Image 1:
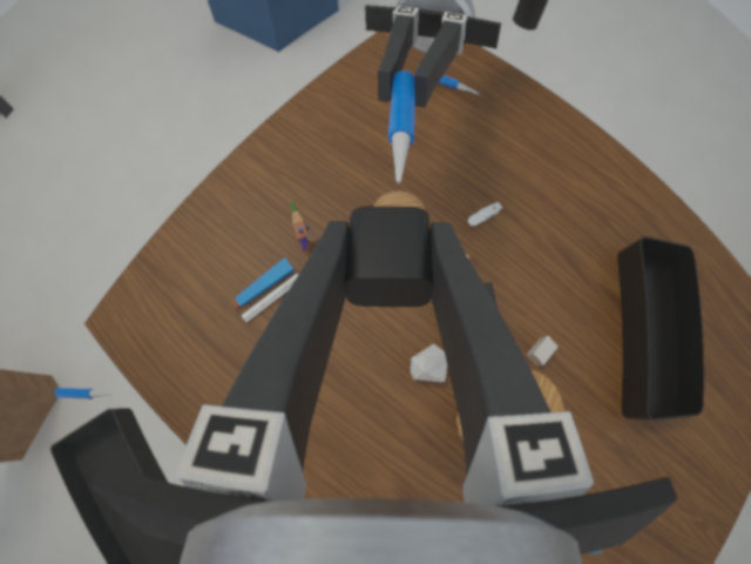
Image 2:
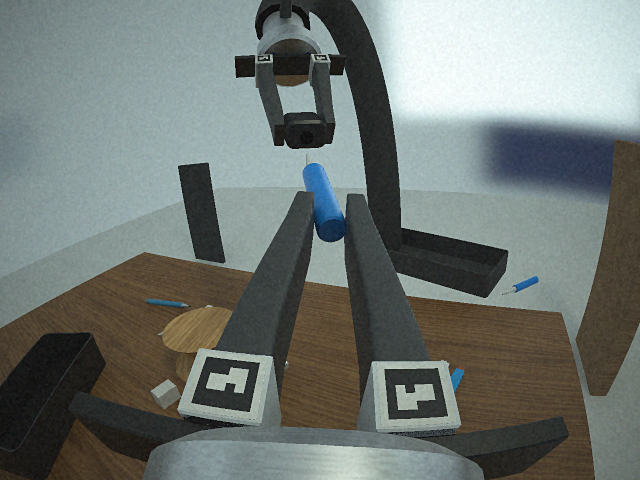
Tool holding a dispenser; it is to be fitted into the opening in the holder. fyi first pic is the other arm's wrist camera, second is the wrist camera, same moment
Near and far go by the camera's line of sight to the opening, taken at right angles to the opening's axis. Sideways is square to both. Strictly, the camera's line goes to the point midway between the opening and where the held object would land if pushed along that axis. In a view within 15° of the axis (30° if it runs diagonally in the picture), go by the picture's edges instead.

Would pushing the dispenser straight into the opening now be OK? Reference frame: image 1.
Not yet. Tilt the dispenser's back end 3 degrees left, pivoting on its leading end. Move the dispenser 3.7 mm left and 4.1 mm towards the camera. Then guide it straight in.
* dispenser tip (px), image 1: (398, 181)
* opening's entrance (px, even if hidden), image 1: (390, 223)
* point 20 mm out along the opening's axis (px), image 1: (390, 187)
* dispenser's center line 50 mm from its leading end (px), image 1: (402, 118)
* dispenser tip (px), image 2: (307, 154)
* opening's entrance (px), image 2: (306, 138)
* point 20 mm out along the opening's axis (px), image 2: (311, 145)
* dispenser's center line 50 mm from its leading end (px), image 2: (317, 185)
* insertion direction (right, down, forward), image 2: [-0.19, -0.54, 0.82]
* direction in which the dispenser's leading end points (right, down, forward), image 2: [-0.14, -0.56, 0.81]
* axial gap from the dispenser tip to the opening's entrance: 27.5 mm
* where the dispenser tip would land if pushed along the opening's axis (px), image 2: (301, 143)
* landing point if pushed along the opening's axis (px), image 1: (398, 229)
